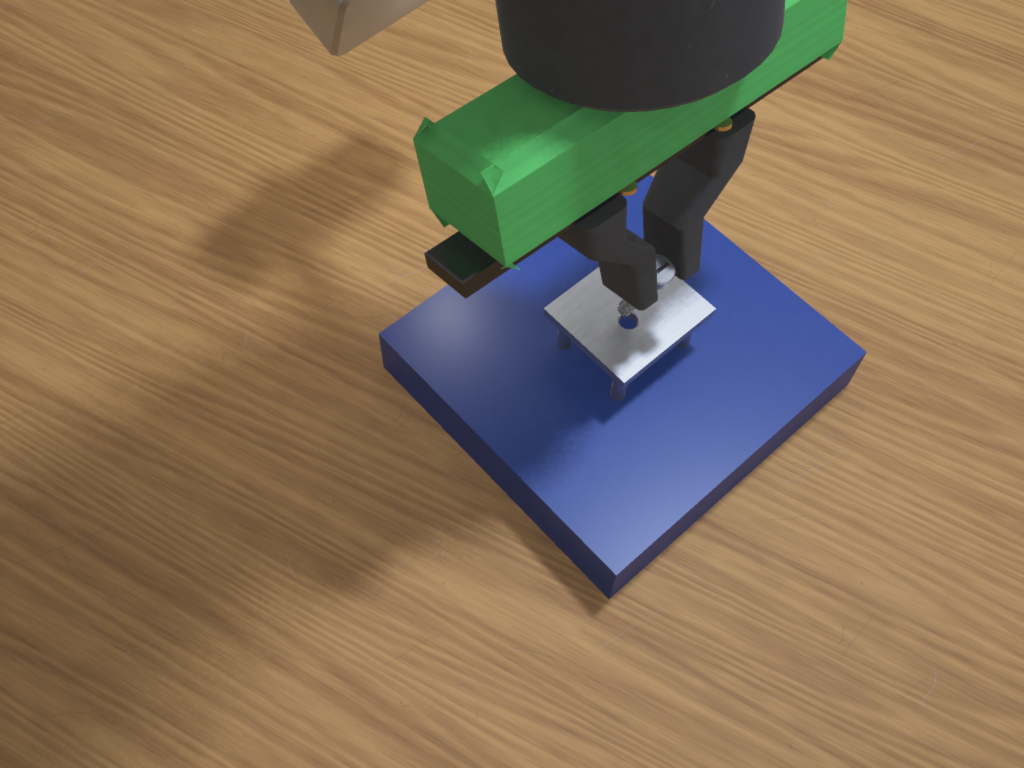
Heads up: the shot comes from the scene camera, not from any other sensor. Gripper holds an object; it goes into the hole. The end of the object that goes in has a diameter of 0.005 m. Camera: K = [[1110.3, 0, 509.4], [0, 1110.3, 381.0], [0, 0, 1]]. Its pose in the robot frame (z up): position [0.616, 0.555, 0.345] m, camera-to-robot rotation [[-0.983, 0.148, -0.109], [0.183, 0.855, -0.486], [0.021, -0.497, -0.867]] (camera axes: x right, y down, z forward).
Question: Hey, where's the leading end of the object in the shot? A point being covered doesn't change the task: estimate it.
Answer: (624, 309)

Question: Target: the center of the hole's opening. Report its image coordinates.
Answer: (628, 320)

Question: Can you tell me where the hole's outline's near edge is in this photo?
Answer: (627, 328)

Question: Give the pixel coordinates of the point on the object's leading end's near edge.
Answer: (622, 316)

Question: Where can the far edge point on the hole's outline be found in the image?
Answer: (630, 311)

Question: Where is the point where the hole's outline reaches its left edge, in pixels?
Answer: (619, 318)

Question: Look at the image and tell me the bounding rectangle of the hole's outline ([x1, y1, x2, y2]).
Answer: [618, 311, 638, 328]

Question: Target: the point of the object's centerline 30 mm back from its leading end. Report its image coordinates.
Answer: (655, 274)

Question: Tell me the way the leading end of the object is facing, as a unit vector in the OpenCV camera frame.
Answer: [-0.21, 0.28, 0.94]

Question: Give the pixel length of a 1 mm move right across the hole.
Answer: 3.1

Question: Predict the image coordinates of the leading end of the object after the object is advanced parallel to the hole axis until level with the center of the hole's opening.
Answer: (622, 317)

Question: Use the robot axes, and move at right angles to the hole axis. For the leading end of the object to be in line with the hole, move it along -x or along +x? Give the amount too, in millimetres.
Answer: -x, 2 mm

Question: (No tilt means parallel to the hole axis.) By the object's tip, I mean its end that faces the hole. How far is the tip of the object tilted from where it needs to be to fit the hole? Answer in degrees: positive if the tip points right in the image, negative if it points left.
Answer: -13.5°

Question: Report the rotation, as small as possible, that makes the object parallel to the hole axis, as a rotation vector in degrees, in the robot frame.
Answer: [15, 8, 0]

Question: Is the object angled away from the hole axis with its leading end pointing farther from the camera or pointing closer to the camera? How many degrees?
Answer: farther, 10.5°

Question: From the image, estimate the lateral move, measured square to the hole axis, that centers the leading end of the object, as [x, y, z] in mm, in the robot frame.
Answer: [-1.8, 1.3, 0.0]

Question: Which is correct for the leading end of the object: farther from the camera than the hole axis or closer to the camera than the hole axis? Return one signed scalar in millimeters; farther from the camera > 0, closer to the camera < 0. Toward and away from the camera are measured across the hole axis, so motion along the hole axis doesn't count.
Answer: +1
